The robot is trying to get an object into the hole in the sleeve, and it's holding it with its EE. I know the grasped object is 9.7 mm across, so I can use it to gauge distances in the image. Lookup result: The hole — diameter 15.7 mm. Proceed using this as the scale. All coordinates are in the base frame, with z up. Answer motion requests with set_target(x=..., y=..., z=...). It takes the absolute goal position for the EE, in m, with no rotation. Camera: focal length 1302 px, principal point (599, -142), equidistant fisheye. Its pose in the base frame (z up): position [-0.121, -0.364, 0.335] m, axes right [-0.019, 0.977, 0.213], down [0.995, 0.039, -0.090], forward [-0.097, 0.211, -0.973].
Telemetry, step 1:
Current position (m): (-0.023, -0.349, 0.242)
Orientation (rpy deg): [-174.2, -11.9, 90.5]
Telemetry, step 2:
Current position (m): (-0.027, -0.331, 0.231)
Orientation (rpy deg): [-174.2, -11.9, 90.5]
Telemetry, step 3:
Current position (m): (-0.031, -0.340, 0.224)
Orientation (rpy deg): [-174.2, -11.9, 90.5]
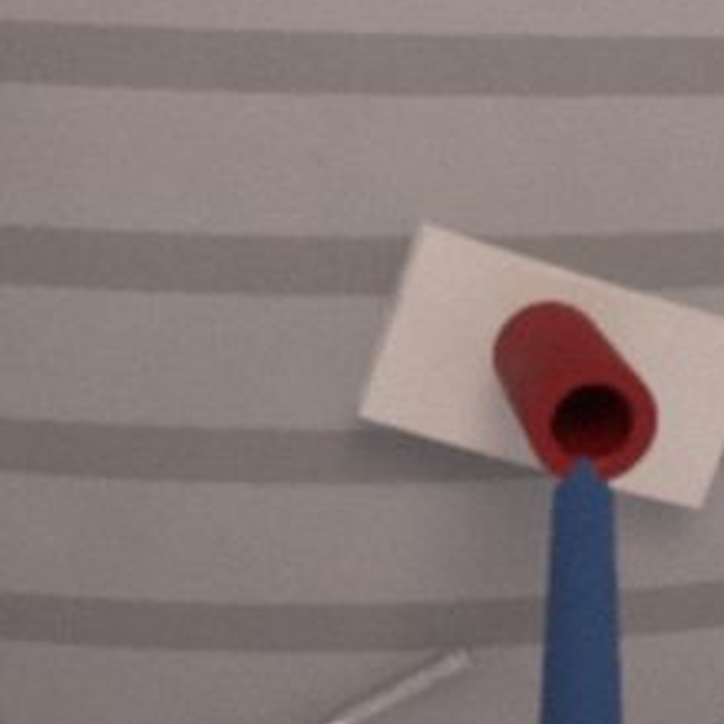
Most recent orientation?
[-174.2, -11.9, 90.5]

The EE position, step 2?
(-0.027, -0.331, 0.231)

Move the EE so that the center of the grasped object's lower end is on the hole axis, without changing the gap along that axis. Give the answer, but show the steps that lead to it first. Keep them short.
Now at (-0.031, -0.340, 0.224)
Move by (0.004, 0.007, 0.000)
x: -0.031 + 0.004 = -0.027
y: -0.340 + 0.007 = -0.333
z: 0.224 + 0.000 = 0.224
Answer: set_target(x=-0.027, y=-0.333, z=0.224)

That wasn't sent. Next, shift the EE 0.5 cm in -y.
set_target(x=-0.031, y=-0.345, z=0.224)
